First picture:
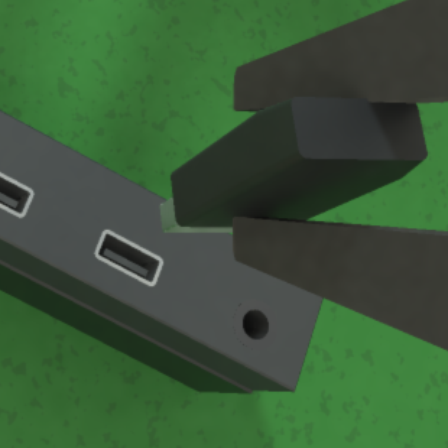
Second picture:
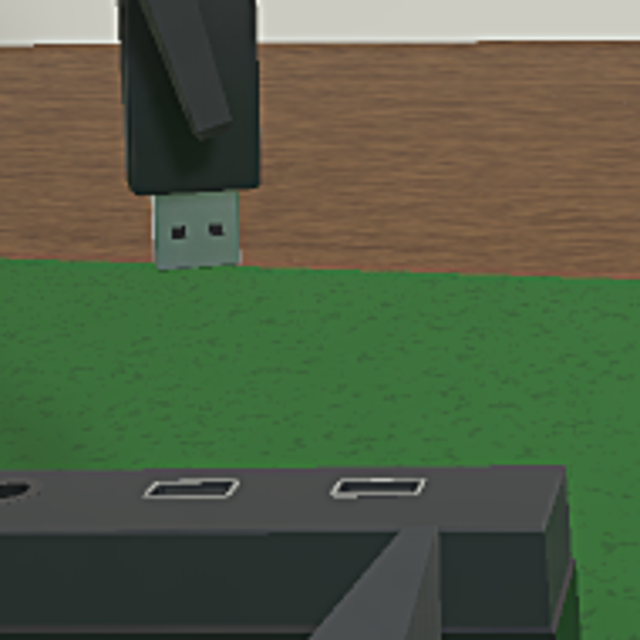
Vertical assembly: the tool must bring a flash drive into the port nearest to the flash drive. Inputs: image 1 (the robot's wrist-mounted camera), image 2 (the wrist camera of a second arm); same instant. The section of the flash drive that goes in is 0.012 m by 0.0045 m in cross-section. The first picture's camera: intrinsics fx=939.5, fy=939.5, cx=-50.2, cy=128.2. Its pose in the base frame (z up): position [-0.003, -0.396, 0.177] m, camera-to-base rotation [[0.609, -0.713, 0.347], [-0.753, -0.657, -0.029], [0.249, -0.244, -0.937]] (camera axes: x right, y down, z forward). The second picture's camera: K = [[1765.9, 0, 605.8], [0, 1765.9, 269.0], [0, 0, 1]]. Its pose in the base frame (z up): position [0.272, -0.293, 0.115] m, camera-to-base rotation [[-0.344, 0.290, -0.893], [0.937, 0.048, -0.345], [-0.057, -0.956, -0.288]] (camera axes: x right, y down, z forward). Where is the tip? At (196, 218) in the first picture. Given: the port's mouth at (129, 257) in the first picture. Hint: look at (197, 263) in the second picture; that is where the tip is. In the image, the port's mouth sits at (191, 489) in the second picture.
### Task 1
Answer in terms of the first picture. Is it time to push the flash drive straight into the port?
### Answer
Not yet. Tilt the flash drive's tail end 5° down in the image and 3° away from the camera, pivoting on its tip. Roll it 26° clockwise, as seen from its tail end. Shift the flash drive 0.0032 m down in the image and 0.0042 m away from the camera. Then push it straight in.

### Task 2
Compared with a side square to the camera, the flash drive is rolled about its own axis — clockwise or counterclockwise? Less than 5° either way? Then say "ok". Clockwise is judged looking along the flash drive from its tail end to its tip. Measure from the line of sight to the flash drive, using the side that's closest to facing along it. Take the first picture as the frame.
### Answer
clockwise
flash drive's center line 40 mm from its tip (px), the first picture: (338, 140)
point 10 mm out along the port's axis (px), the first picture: (152, 251)
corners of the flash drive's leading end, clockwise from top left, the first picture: (158, 204), (230, 205), (234, 232), (162, 232)
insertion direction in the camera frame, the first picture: [-0.25, 0.24, 0.94]
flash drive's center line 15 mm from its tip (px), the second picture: (193, 165)
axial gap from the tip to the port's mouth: 0.0357 m
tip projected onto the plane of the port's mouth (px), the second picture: (226, 487)
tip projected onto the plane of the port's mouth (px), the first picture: (105, 247)
